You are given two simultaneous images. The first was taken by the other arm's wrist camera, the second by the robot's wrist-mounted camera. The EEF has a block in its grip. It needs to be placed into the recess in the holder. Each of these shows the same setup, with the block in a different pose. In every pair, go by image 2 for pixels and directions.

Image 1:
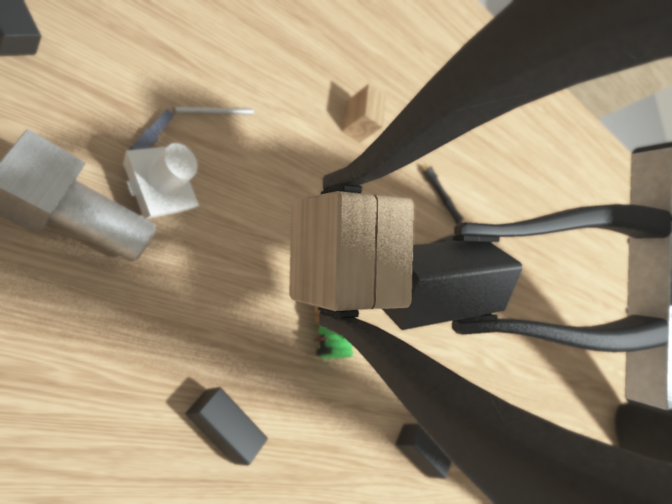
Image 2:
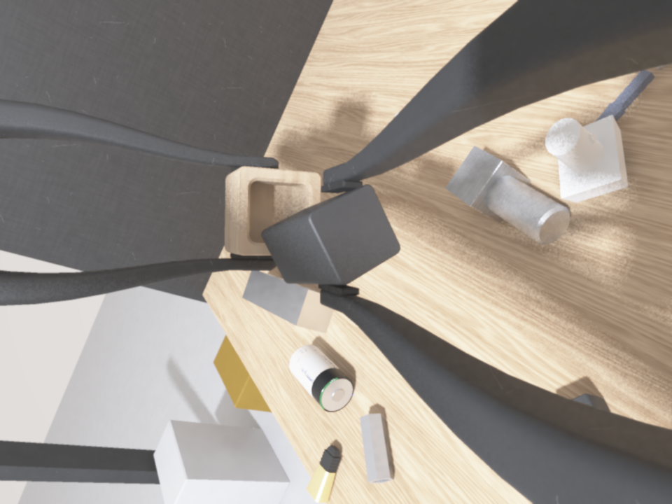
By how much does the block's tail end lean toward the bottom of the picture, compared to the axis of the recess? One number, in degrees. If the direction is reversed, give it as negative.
-5

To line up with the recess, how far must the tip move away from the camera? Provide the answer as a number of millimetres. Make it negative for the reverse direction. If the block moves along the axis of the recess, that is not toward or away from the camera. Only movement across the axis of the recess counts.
-3.7

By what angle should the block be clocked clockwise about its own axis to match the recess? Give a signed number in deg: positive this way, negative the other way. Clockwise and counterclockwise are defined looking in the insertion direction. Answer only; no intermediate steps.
+28

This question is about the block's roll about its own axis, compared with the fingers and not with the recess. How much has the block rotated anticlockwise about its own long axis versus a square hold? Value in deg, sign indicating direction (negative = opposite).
+28

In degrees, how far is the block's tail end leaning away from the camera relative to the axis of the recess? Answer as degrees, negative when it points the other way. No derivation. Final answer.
+1
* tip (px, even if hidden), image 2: (298, 245)
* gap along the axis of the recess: 7.4 mm

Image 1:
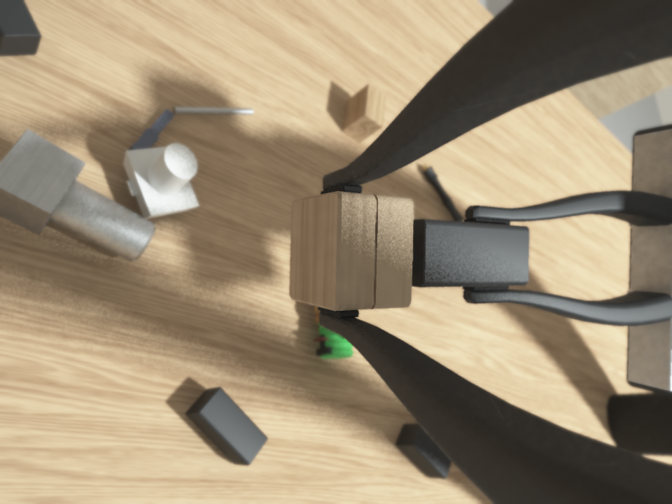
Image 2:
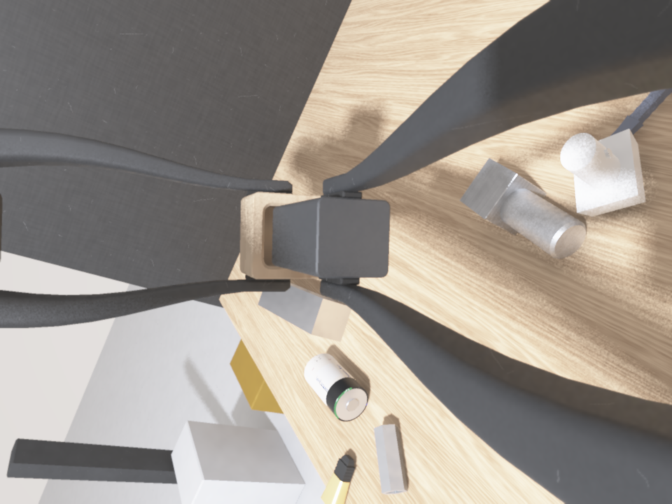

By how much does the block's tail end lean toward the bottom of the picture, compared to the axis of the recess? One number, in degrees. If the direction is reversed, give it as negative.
0

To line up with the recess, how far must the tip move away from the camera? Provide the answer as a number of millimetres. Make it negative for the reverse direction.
0.0

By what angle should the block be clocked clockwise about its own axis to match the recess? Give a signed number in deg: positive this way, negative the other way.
0

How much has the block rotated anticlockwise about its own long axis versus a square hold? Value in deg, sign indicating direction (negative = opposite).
0

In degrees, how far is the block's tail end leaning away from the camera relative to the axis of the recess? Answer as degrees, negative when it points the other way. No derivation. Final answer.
0
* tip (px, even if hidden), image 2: (301, 236)
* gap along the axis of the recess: 8.1 mm
